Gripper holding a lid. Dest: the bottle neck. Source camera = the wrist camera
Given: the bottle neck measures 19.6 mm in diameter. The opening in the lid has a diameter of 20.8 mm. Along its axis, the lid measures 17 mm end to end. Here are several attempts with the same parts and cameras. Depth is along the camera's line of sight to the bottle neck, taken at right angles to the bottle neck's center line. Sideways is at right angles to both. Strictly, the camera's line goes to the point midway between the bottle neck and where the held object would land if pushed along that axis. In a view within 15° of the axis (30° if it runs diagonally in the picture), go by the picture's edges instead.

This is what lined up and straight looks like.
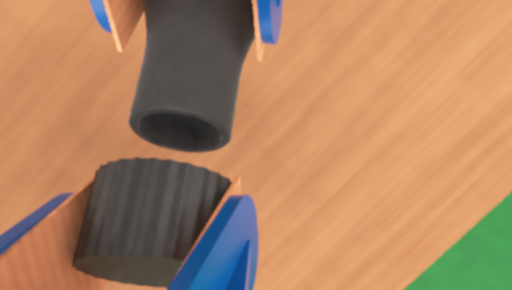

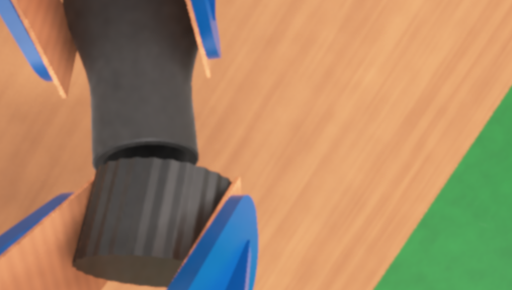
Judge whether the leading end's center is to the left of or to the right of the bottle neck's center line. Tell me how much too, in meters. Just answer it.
0.0037 m right

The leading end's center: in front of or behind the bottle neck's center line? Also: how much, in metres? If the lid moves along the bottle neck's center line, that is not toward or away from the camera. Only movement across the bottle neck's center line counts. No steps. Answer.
0.0036 m in front
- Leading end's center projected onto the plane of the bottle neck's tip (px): [167, 154]

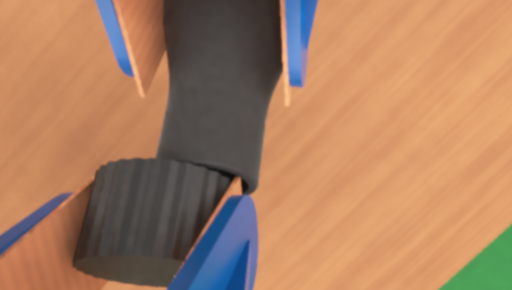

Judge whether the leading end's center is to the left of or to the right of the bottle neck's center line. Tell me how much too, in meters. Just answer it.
0.0064 m left
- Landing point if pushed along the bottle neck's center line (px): [170, 181]

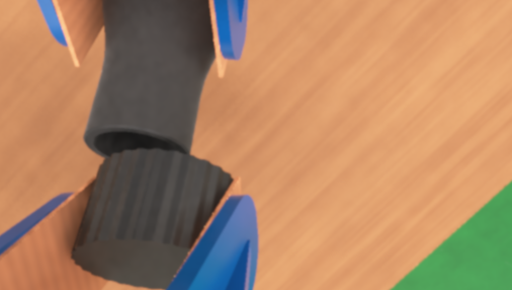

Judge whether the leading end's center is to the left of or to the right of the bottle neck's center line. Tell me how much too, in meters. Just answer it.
0.0073 m right
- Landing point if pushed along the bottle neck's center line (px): [178, 152]

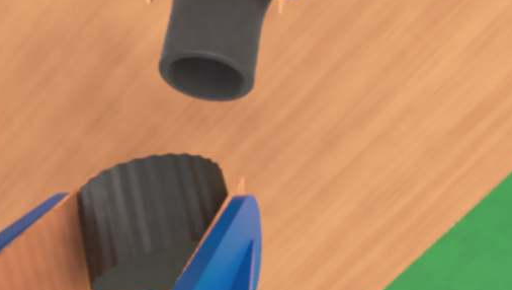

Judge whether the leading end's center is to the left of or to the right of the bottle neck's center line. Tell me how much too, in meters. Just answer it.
0.0060 m left
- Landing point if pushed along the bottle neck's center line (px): [176, 76]
